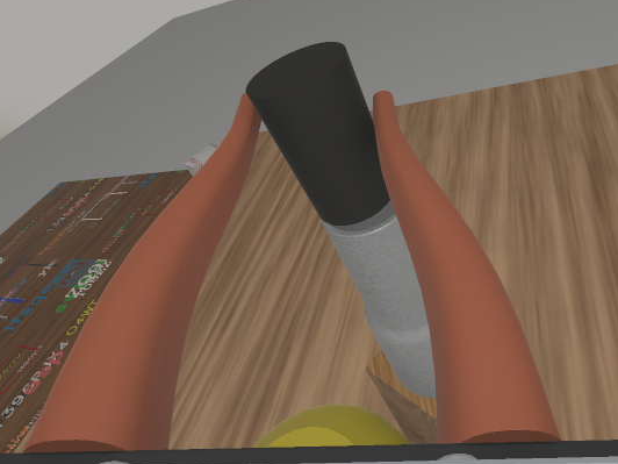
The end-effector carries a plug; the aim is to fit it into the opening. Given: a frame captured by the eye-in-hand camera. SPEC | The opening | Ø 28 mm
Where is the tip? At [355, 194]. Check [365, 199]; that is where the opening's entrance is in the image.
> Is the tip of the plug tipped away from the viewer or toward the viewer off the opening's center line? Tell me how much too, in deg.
0.8 degrees toward
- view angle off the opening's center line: 52.5 degrees
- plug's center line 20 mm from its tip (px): [330, 142]
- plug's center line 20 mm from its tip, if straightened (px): [331, 143]
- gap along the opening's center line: 8.2 mm

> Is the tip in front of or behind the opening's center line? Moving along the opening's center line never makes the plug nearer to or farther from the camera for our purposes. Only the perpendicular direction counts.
in front
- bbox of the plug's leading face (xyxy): [317, 167, 395, 225]
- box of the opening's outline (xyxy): [325, 170, 406, 231]
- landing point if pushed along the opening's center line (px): [364, 214]
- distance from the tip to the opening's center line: 7.1 mm
